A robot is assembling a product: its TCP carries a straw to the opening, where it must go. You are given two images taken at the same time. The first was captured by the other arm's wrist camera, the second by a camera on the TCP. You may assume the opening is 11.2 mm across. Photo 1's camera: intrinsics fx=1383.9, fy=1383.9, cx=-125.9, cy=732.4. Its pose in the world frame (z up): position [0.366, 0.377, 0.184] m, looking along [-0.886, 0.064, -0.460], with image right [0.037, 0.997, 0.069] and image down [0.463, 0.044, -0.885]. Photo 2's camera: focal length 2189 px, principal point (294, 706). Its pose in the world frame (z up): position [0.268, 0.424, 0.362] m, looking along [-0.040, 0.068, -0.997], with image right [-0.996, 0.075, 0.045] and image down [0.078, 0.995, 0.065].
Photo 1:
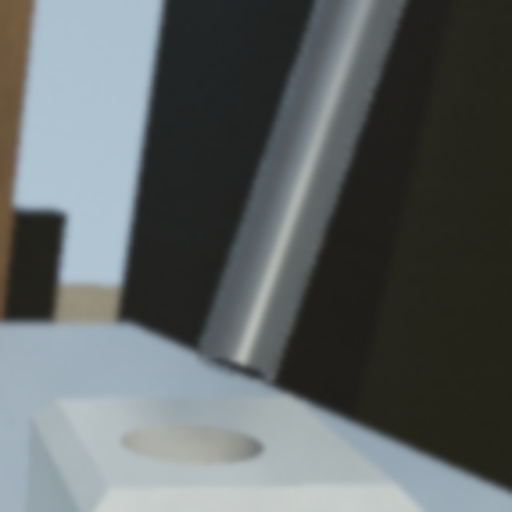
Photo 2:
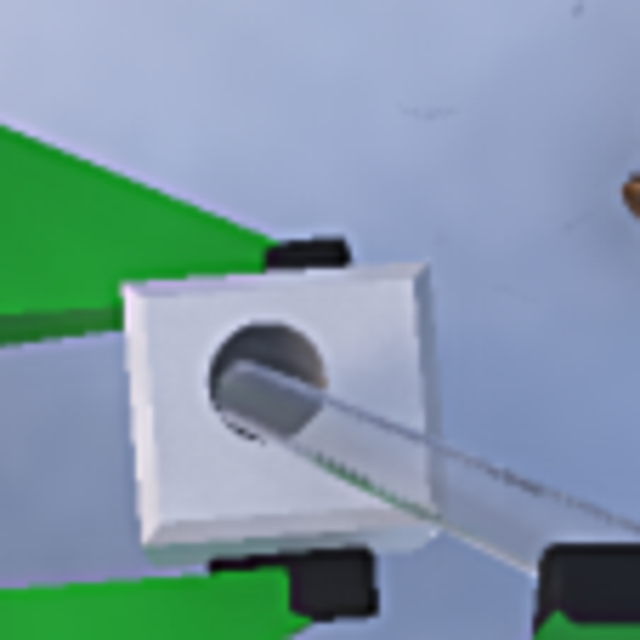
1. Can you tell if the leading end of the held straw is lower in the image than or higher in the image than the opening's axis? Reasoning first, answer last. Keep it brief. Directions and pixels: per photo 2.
Tip at (245, 394), opening at (267, 381)
Gap along the axis ≈ 6.4 mm
Pushed straight in, it lands at (244, 404)
Its miss has a component of 23.1 px toward the bottom of the picture
Scale that way ≈ 10.77 px/mm
Offset = 23.1 / 10.77 = 2.1 mm
=> Lower

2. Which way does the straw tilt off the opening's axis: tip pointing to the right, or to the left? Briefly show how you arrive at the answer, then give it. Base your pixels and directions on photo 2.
Tip at (245, 394)
50 mm back along its center line: (495, 509)
If it were straight, that would be at (255, 286)
The difference has a component of 246.2 px to the right
At about 14.43 px/mm, that's 246.2 / 14.43 = 17.1 mm
Its rear end leans asin(17.1 / 50) = 20° that way, so its tip points to the left
=> Left

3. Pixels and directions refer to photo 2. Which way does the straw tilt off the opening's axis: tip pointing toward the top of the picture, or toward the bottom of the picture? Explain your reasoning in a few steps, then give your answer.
Tip at (245, 394)
50 mm back along its center line: (495, 509)
If it were straight, that would be at (255, 286)
The difference has a component of 211.4 px toward the bottom of the picture
At about 14.58 px/mm, that's 211.4 / 14.58 = 14.5 mm
Its rear end leans asin(14.5 / 50) = 17° that way, so its tip points toward the top of the picture
=> Up
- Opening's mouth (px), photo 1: (191, 443)
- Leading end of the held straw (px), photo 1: (234, 368)
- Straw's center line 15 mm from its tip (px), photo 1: (302, 170)
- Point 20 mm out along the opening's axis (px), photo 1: (221, 171)
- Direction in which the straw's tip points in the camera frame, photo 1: [-0.30, 0.94, 0.13]
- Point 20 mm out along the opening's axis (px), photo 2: (273, 345)
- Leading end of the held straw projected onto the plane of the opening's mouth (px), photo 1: (224, 451)
